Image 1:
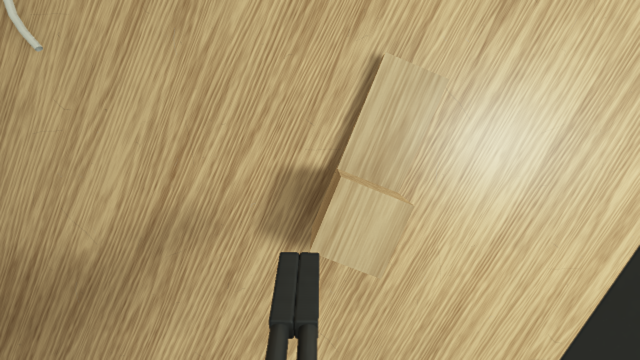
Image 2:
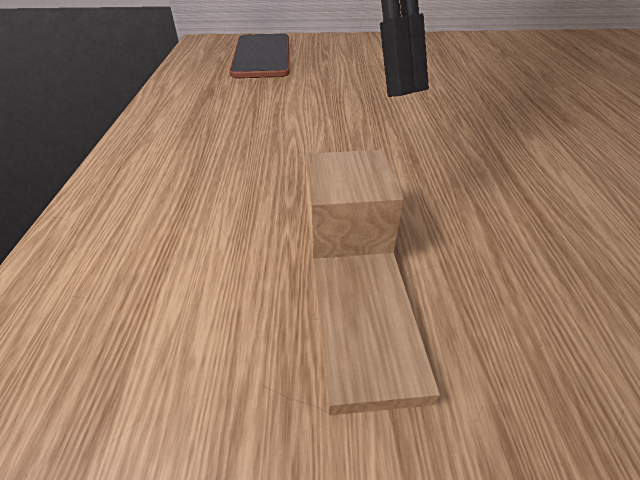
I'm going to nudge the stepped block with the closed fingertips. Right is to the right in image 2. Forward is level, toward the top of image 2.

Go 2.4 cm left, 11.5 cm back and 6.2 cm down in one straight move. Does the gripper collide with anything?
No.
